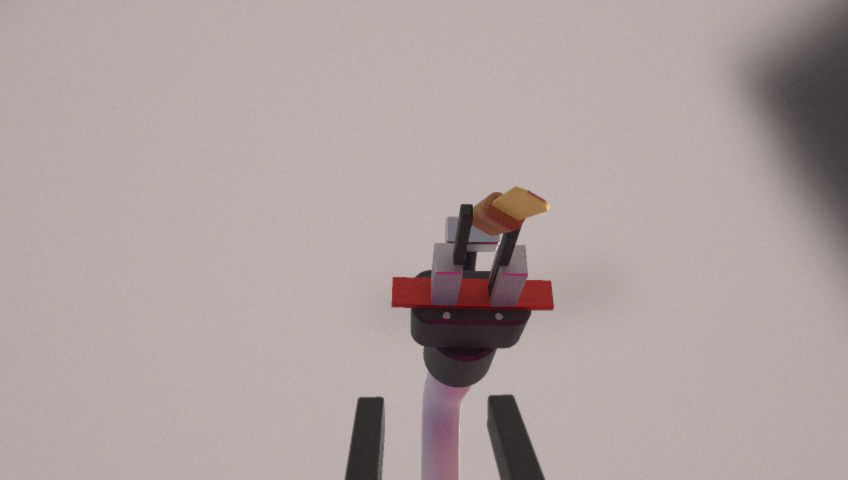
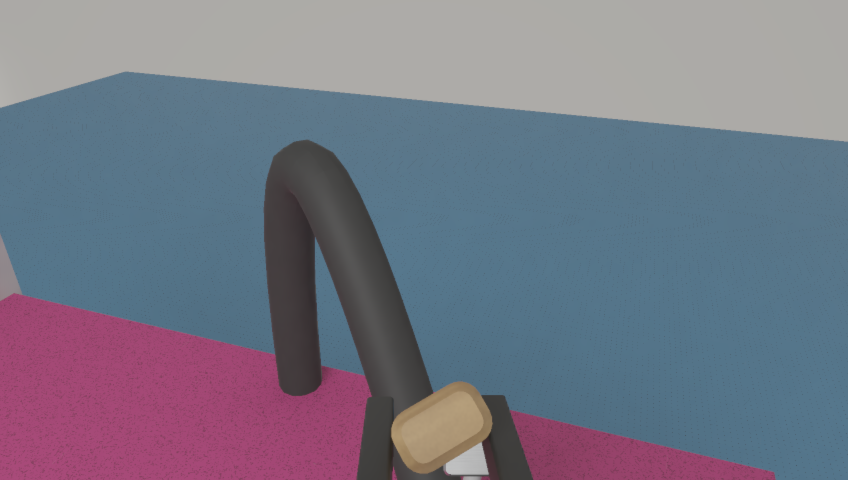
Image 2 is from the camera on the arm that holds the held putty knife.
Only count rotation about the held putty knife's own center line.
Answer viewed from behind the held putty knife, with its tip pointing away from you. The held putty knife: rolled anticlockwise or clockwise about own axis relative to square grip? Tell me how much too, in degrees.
29° anticlockwise
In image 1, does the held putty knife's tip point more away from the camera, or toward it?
toward
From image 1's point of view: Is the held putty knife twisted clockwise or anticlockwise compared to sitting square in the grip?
clockwise
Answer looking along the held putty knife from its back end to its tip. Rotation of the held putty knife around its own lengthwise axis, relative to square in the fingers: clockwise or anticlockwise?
anticlockwise
